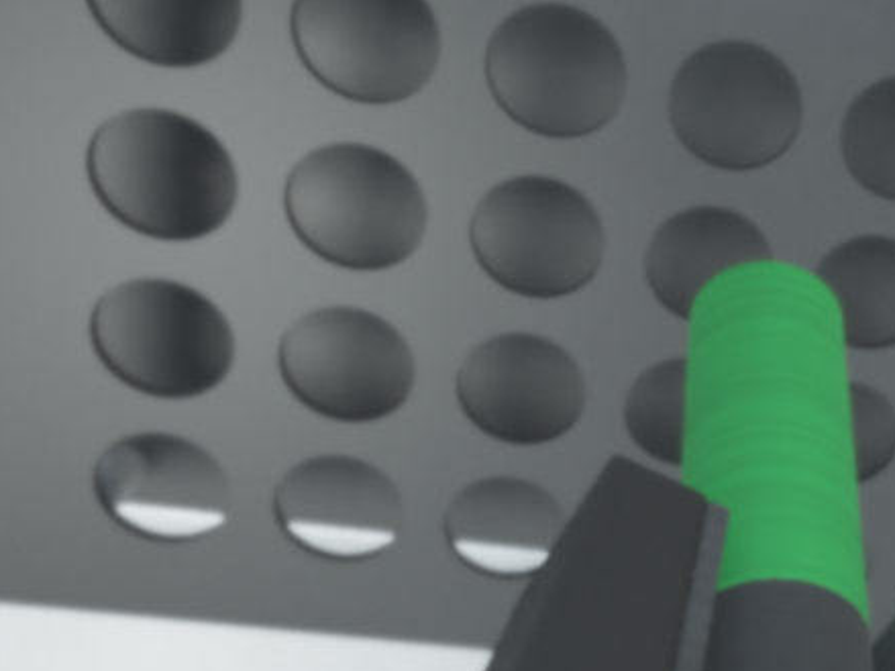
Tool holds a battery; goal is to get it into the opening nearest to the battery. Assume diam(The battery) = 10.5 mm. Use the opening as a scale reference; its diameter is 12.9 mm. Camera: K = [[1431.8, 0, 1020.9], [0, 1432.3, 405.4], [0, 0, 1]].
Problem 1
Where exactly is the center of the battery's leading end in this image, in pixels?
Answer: (766, 321)
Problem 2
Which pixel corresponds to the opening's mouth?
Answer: (735, 106)
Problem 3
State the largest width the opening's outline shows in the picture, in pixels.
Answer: 135 px
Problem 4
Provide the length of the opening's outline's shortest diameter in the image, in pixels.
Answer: 128 px
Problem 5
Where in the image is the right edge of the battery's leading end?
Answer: (838, 317)
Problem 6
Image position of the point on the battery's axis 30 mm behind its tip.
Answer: (772, 642)
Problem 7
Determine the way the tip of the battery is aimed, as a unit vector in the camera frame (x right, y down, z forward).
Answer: [-0.15, -0.62, 0.77]
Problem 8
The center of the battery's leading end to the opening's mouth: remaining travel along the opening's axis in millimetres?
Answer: Hard to tell from nearly end-on: probably 41 to 56 mm. A look from the side would settle it.
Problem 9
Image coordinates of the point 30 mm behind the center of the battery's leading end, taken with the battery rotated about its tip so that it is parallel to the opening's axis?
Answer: (770, 543)
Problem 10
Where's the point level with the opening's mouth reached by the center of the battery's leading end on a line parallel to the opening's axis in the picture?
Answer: (763, 140)
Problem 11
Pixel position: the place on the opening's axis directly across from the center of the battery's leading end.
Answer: (727, 276)
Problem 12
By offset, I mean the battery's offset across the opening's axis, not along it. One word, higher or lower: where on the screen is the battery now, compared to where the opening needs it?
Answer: lower
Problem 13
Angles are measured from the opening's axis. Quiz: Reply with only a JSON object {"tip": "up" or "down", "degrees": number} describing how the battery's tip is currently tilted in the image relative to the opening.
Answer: {"tip": "up", "degrees": 13}
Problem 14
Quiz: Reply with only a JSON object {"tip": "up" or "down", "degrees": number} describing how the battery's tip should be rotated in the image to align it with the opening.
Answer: {"tip": "down", "degrees": 13}
